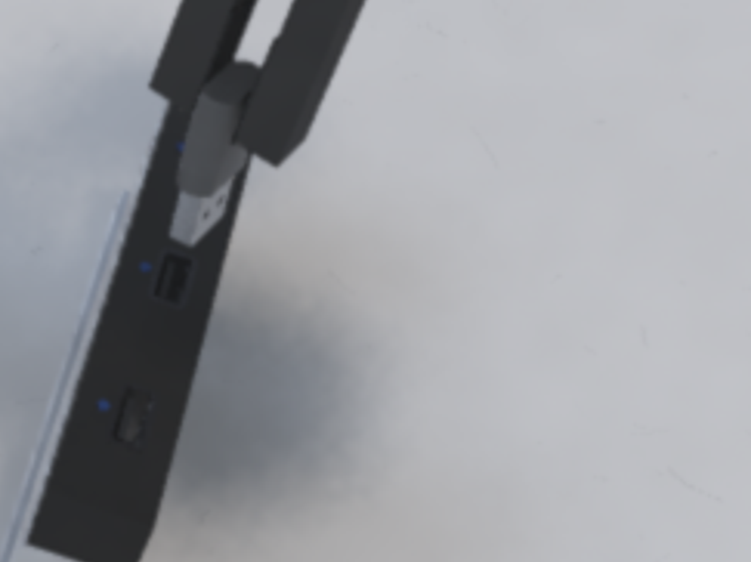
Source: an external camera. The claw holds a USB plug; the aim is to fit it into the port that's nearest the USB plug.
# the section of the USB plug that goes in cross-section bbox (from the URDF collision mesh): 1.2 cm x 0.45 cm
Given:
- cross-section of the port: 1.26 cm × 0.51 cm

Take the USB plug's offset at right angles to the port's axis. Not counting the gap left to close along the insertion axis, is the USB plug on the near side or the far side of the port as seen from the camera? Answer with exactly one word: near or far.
far
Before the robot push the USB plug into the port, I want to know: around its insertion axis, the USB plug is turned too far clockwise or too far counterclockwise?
Too far clockwise
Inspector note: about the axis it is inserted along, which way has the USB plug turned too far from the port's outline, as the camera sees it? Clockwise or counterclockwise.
clockwise
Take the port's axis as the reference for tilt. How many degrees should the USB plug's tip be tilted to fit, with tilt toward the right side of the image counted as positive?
-6°
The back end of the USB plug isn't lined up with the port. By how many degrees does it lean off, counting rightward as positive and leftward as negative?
-6°
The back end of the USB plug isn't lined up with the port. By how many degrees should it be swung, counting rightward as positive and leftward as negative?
+6°
